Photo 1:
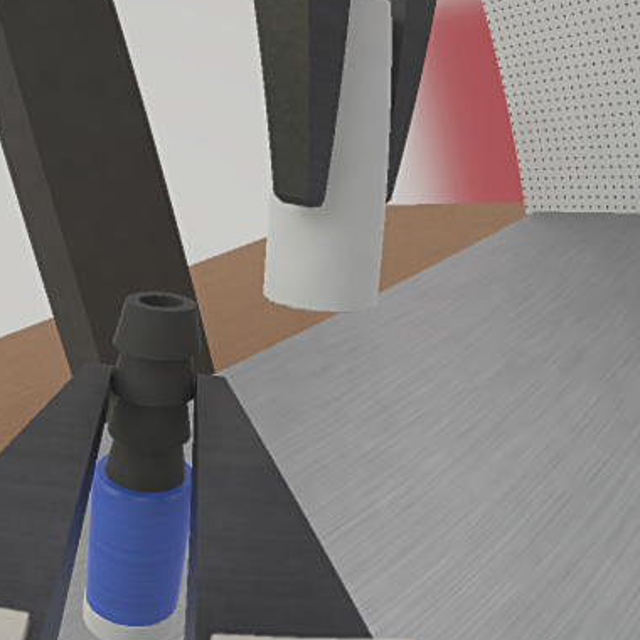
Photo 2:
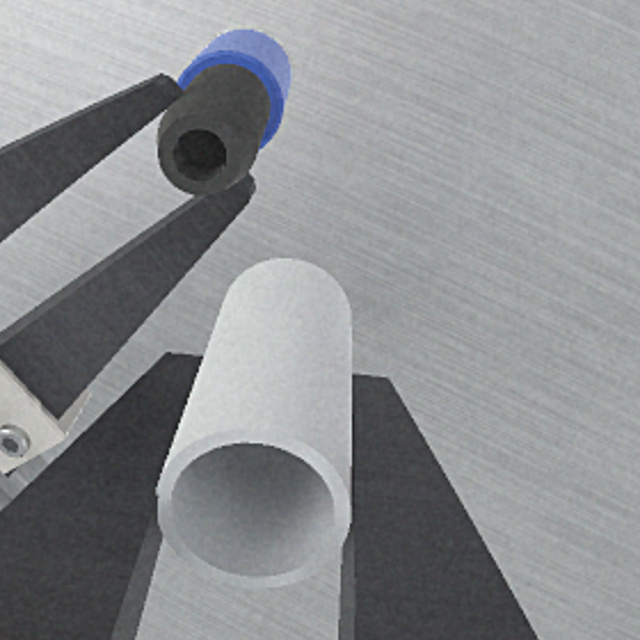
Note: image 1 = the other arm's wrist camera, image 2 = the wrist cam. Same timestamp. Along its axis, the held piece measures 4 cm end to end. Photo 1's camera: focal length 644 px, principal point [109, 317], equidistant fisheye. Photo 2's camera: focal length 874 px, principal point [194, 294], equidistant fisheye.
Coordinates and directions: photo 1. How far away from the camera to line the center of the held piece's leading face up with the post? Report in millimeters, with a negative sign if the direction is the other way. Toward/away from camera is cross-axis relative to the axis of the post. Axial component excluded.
1.0

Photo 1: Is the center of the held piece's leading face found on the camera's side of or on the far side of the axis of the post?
Camera's side

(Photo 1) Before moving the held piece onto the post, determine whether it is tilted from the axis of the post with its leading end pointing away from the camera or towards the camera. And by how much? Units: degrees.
Towards, 1°
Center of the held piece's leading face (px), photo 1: [319, 299]
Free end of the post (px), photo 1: [161, 301]
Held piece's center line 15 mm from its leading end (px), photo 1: [327, 188]
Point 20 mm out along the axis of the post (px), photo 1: [172, 158]
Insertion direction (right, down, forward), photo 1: [-0.06, 0.95, 0.29]
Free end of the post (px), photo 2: [199, 155]
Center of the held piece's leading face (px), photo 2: [286, 319]
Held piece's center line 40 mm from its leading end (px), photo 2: [252, 512]
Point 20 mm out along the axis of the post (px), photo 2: [169, 210]
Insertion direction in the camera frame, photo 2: [0.15, -0.41, 0.90]
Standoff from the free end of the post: 3.3 mm
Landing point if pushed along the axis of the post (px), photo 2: [287, 307]
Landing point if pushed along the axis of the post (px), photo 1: [316, 322]

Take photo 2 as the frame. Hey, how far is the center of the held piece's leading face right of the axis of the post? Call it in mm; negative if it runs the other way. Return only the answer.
15.2

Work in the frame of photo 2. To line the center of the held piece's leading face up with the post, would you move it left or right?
Left

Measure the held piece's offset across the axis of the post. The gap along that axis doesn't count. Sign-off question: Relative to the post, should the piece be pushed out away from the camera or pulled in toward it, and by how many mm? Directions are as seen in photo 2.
In toward the camera, 15.8 mm

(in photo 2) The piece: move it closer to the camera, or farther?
Closer
